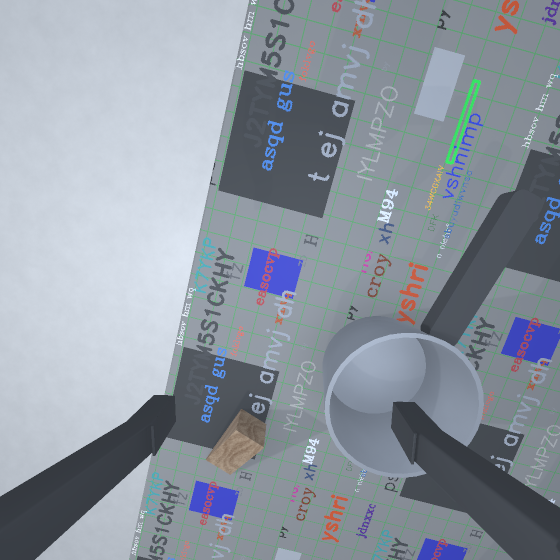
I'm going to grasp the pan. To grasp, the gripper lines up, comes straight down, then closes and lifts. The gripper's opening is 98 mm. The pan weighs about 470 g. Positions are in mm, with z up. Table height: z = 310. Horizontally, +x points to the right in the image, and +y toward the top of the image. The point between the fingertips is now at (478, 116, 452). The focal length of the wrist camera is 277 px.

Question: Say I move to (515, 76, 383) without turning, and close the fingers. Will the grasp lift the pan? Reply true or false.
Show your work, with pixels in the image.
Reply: Open fingertips: (267, 402) and (403, 406)
Their height above the table: 73 mm
Way in: clear.
Between the pads: nothing. They close 6 mm short of it.
Answer: false
